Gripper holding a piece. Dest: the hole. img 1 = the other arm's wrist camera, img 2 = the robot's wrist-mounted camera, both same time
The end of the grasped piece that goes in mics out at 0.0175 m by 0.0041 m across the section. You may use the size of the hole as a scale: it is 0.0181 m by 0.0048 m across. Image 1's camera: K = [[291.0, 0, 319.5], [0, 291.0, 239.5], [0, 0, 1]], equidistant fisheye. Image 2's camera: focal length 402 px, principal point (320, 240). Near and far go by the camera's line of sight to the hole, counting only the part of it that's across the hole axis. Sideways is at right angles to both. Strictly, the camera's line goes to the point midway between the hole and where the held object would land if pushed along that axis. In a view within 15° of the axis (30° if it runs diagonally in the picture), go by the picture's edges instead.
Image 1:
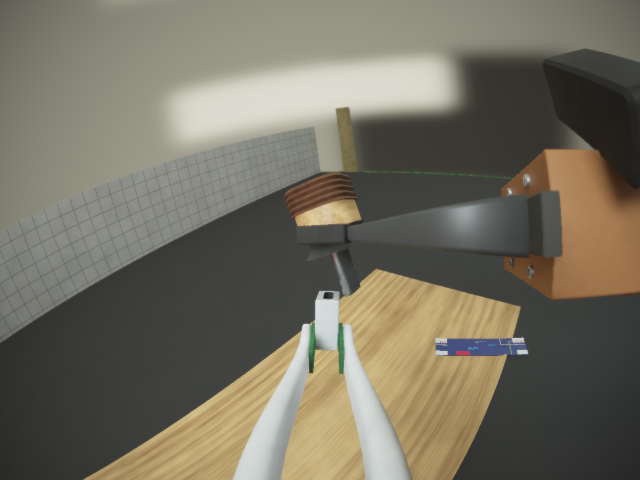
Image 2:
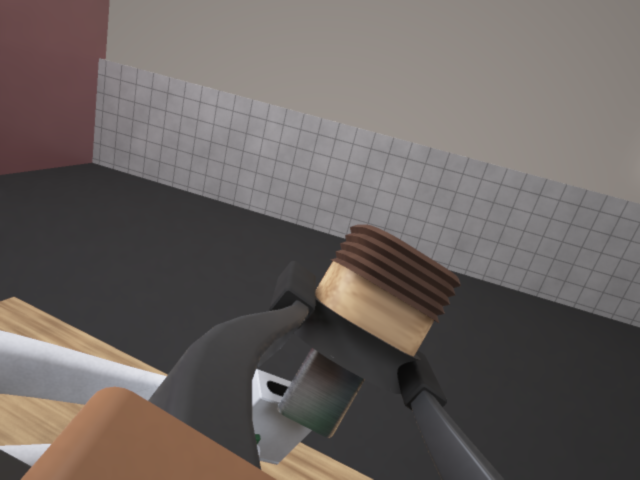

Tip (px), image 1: (352, 291)
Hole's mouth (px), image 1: (328, 295)
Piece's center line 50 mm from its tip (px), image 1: (320, 192)
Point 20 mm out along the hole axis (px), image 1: (329, 254)
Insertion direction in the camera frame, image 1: [-0.02, 1.00, 0.01]
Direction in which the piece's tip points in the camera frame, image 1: [0.32, 0.95, -0.02]
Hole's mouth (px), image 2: (291, 393)
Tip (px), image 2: (304, 423)
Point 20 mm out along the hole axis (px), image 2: (334, 348)
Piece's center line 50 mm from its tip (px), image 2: (396, 263)
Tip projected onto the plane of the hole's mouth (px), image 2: (298, 428)
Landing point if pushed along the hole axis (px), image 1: (352, 296)
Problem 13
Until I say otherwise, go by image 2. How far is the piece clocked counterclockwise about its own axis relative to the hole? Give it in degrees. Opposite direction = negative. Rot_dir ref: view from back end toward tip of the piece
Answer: -21
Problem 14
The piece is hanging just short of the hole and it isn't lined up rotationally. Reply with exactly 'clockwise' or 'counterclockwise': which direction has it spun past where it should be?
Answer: clockwise
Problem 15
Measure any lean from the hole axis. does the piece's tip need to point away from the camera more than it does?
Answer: yes
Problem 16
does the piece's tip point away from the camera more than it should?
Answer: no
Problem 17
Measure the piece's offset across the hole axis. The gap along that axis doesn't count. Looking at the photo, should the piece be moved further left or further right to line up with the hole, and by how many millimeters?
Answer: Further left, 8 mm
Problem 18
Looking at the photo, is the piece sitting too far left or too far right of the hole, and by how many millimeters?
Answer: Too far right, 8 mm
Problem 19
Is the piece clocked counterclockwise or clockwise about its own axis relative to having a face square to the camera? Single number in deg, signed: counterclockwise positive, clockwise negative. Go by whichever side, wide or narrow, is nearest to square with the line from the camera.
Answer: 20
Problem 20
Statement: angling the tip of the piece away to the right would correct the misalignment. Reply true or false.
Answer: false
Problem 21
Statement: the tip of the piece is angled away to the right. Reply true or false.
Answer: true
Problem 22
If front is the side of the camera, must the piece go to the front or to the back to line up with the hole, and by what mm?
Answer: To the back, 8 mm.
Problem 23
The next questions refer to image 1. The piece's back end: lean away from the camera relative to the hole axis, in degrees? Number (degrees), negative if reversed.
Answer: 0
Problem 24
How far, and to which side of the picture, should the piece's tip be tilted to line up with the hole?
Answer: 20° to the left
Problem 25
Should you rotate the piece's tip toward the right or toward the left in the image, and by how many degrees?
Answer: Toward the left, 20°
